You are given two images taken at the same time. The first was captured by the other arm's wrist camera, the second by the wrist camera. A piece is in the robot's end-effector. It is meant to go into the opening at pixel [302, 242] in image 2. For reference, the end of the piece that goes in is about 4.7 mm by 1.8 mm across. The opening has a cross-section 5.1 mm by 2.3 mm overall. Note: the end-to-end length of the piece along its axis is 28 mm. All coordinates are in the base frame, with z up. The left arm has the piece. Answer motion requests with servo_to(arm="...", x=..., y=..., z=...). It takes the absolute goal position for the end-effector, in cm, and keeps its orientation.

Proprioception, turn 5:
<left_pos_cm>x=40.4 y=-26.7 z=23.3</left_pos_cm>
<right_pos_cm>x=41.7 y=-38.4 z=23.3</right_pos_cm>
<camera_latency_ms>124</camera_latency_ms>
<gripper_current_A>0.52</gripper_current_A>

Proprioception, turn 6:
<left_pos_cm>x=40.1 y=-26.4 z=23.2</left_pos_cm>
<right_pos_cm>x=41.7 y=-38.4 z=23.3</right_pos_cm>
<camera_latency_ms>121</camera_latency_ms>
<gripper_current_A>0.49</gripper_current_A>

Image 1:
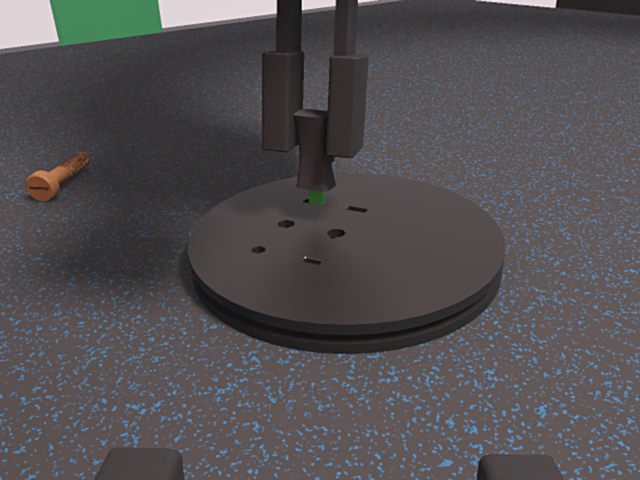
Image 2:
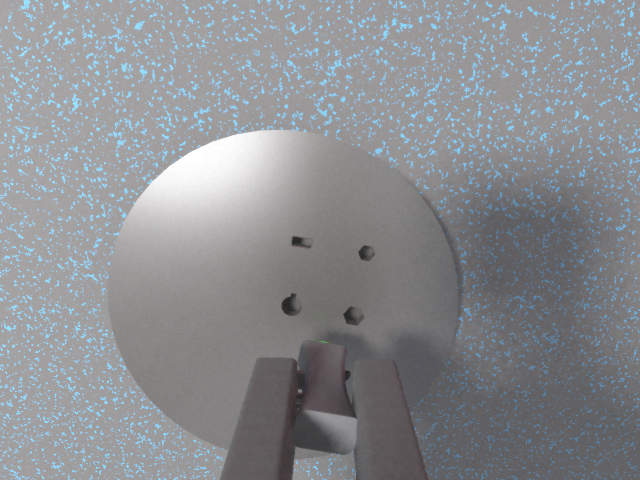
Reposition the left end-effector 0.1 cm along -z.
servo_to(arm="left", x=40.1, y=-26.4, z=23.1)
